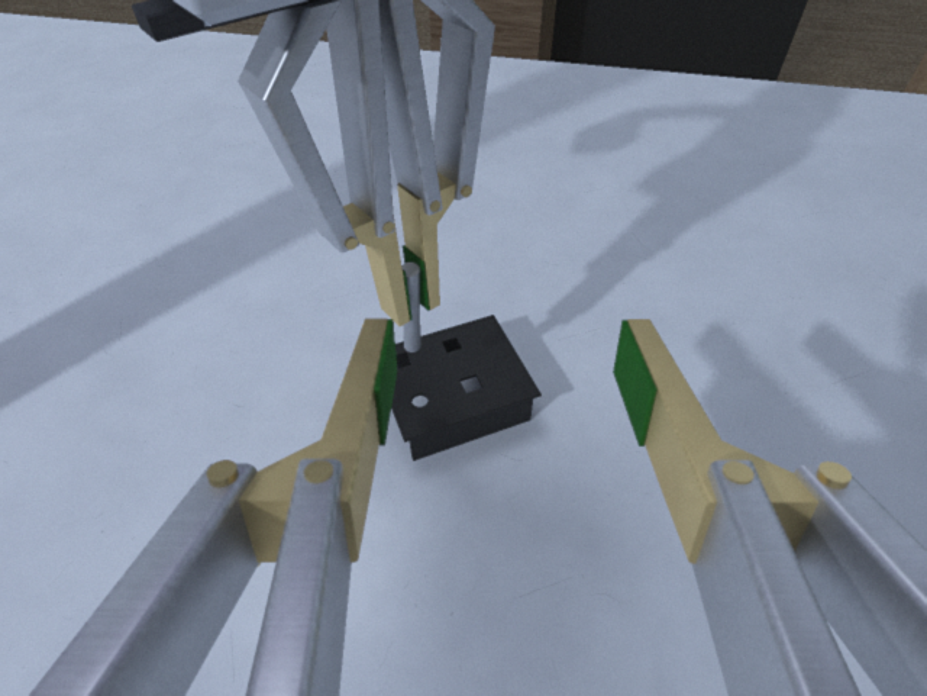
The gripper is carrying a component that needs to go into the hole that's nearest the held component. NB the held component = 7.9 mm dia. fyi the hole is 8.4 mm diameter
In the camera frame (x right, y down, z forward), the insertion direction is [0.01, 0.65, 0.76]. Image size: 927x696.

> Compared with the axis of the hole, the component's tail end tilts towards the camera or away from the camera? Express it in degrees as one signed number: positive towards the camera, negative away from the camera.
7
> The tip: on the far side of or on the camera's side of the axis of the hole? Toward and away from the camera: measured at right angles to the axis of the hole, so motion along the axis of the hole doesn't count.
Far side
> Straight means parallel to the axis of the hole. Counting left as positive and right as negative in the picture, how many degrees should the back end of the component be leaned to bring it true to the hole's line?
3°
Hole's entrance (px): (419, 400)
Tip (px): (412, 345)
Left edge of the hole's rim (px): (411, 401)
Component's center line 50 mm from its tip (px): (410, 275)
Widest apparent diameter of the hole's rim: 16 px
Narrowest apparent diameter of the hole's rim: 13 px
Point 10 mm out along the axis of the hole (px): (418, 388)
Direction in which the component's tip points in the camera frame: [-0.05, 0.57, 0.82]
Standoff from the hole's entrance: 42.4 mm
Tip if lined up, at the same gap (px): (414, 347)
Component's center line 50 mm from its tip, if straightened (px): (403, 265)
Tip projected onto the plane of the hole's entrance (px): (418, 397)
